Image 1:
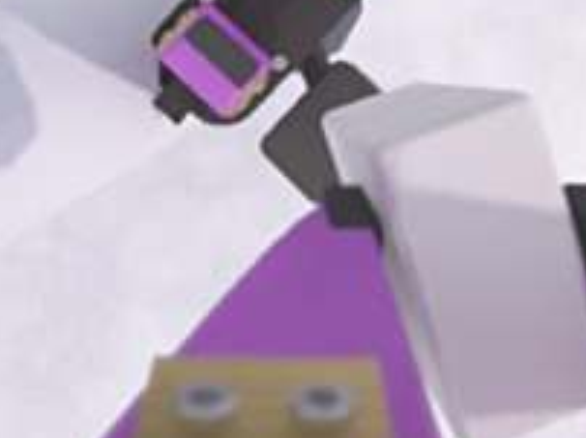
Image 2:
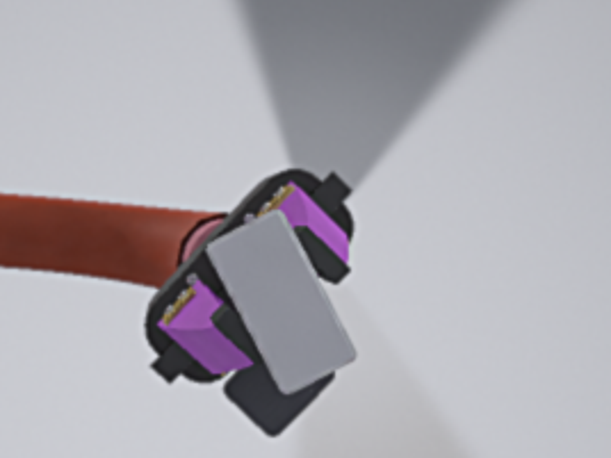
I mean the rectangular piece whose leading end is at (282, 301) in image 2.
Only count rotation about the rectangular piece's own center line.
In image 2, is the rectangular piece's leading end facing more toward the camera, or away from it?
toward
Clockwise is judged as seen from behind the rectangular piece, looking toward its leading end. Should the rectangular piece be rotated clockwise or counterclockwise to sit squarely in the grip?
clockwise
